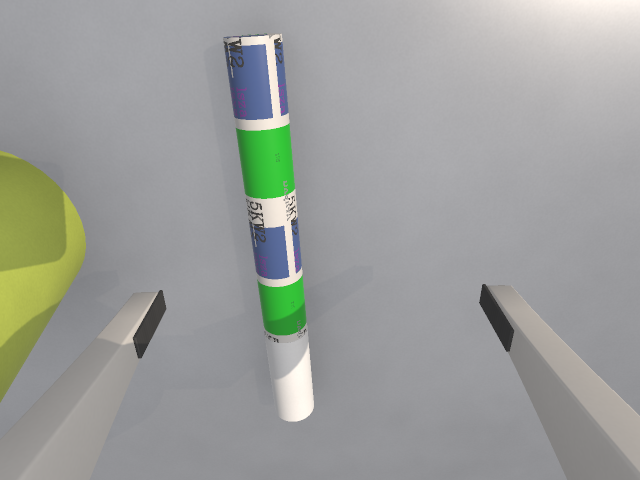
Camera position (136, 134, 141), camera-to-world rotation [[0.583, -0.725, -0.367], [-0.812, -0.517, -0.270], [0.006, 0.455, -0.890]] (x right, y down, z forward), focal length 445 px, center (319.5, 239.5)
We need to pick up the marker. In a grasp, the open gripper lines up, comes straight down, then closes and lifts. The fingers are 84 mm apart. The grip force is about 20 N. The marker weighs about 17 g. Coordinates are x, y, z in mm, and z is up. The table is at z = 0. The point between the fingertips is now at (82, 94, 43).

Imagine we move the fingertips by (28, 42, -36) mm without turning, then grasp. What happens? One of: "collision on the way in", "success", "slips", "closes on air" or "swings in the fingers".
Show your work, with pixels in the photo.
Open fingertips: (115, 93) and (405, 87)
Their height above the table: 7 mm
Way in: clear.
The fingers overlap it by 9 mm from their tips.
Width at the pads: 15 mm
Once gripped, the pads press on it head-on.
Weight: about 17 g
Center of mass: (278, 260), 56 mm horizontally from the middle of where it's gripped
The pads can hold that.
Answer: success
